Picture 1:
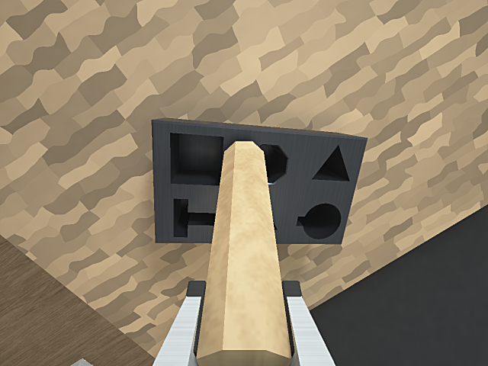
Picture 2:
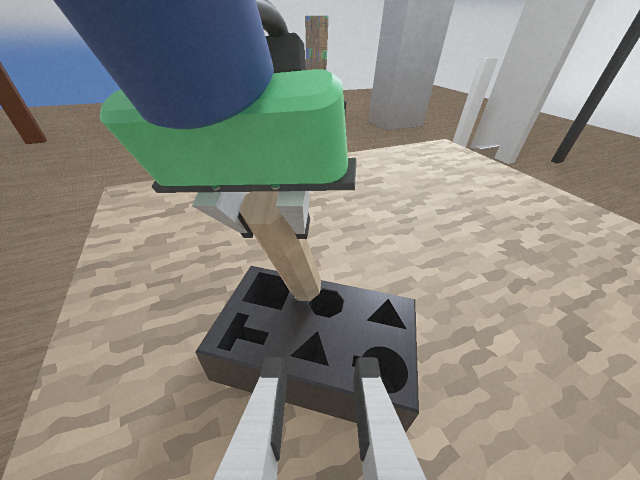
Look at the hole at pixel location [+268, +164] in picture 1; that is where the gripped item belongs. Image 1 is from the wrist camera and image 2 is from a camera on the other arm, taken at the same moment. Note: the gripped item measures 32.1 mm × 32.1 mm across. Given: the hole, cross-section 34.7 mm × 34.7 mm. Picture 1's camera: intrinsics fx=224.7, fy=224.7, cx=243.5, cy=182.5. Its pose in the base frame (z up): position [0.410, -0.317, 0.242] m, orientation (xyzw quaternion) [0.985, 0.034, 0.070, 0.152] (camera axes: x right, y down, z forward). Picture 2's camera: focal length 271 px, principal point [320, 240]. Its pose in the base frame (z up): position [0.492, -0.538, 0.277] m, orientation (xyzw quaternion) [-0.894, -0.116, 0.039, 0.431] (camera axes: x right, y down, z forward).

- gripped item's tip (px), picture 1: [243, 158]
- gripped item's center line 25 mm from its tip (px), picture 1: [243, 176]
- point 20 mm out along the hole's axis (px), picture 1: [273, 170]
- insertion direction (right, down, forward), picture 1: [-0.13, -0.30, 0.94]
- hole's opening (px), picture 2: [326, 302]
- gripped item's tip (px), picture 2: [305, 286]
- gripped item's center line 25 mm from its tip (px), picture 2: [301, 276]
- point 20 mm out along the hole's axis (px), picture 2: [327, 289]
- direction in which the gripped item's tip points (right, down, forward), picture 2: [0.14, 0.53, 0.84]
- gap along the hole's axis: 11 mm
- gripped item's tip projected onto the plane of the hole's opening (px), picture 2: [305, 292]
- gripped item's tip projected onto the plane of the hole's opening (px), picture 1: [242, 156]
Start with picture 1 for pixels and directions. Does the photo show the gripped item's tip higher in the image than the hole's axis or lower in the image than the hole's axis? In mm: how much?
8 mm higher
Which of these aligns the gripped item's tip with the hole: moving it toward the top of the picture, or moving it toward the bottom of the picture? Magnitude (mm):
8 mm down
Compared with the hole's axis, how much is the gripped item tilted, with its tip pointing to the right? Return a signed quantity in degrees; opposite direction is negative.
6.9
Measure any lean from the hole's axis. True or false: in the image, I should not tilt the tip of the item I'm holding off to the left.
False
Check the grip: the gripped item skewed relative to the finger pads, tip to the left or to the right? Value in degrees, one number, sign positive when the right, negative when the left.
0.0
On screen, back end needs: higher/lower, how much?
Higher, 20.2°
